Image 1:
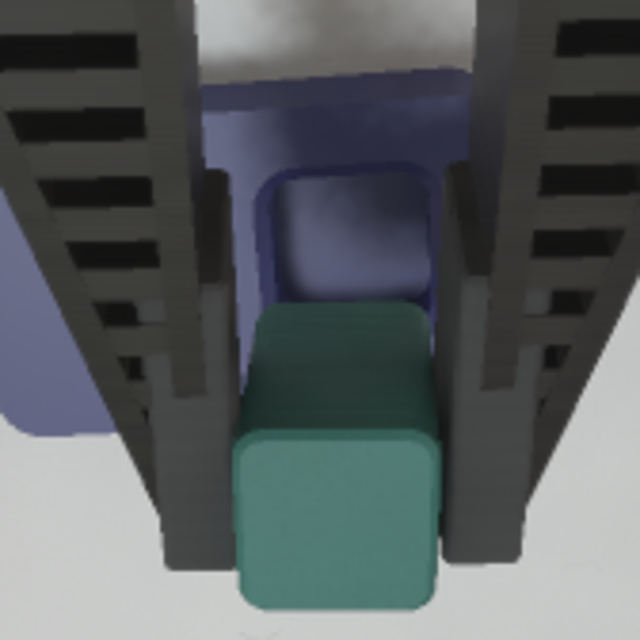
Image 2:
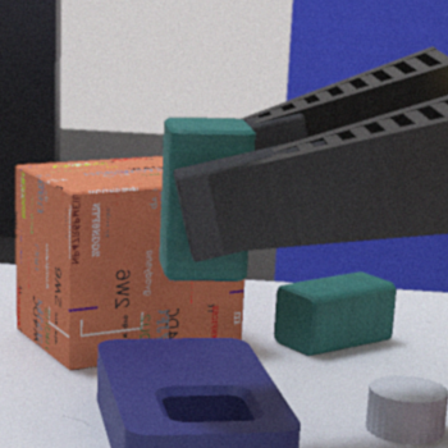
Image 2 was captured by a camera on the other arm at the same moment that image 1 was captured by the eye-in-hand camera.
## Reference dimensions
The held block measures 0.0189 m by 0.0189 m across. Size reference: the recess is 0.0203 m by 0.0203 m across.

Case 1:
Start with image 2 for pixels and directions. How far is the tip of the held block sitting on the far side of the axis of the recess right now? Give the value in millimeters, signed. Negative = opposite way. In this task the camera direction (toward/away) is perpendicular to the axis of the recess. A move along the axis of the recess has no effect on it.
0.1
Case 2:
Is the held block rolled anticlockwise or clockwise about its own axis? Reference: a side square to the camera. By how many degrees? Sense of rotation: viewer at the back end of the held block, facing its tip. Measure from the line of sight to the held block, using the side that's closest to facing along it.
7.8° anticlockwise
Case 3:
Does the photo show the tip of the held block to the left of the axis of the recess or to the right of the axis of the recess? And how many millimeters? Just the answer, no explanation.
2.9 mm left
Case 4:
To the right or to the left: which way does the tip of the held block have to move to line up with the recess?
Right
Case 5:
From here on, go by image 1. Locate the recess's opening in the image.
(351, 260)
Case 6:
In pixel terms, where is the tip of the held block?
(343, 382)
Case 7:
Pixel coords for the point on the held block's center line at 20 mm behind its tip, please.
(339, 460)
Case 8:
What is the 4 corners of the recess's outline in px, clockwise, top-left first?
(265, 185), (428, 174), (433, 331), (279, 340)
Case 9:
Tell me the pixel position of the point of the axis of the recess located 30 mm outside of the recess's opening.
(347, 348)
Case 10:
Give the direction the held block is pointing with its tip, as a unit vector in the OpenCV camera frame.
[0.05, -0.54, 0.84]
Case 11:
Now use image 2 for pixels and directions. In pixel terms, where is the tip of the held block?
(202, 270)
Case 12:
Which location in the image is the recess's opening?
(208, 403)
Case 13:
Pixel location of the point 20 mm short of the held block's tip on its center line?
(206, 185)
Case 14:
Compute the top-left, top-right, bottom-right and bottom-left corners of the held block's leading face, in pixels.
(161, 260), (233, 261), (245, 281), (168, 280)
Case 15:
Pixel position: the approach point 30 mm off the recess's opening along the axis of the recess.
(214, 282)
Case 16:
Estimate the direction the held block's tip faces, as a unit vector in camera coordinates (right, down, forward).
[-0.03, 0.94, 0.33]
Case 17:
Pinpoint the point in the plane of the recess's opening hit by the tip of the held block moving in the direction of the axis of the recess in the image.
(196, 402)
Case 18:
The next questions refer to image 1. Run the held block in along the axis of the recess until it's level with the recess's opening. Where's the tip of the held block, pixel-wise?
(347, 282)
